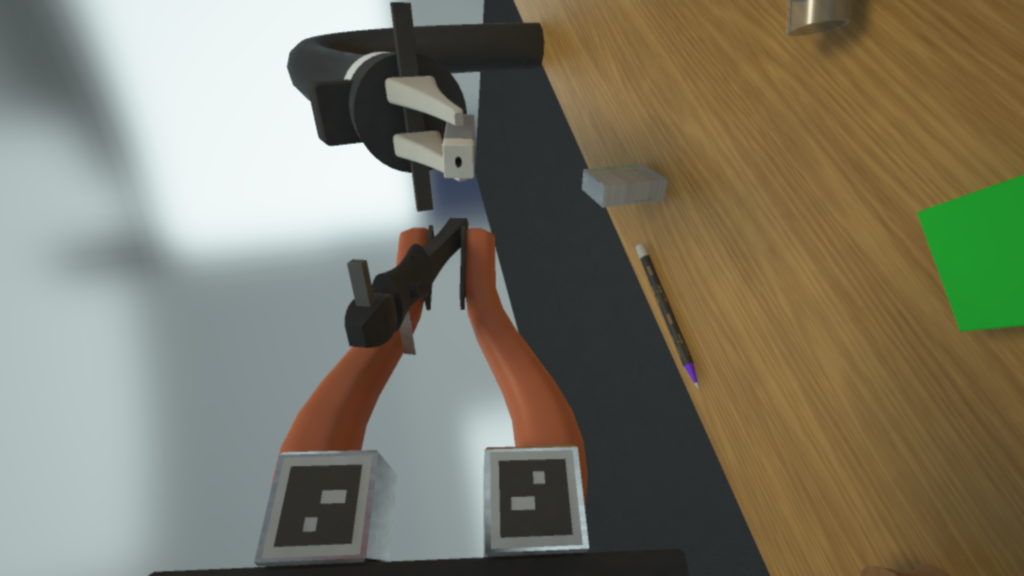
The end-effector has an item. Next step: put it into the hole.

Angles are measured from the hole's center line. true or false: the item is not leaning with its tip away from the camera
false
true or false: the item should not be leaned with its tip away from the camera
true
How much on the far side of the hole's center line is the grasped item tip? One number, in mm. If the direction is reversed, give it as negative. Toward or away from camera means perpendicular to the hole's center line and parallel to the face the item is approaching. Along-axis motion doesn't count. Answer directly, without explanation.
-6.7
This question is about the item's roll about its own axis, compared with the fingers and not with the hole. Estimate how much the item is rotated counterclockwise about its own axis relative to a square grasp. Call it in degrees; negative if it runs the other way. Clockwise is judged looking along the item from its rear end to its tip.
4
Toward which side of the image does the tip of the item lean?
Right
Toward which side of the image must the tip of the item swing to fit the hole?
Left
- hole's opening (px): (458, 162)
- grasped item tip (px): (465, 223)
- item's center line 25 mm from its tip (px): (434, 255)
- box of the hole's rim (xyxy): [454, 156, 462, 167]
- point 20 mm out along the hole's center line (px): (456, 183)
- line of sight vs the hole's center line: 23°
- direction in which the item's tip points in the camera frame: [0.21, -0.44, 0.87]
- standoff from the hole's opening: 60.2 mm
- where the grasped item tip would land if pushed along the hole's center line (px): (469, 147)
